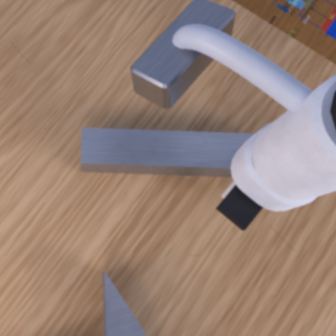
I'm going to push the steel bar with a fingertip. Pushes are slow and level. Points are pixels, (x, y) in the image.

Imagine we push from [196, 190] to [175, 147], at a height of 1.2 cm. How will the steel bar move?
It slides, and turns counterclockwise by about 15° (seen from above).
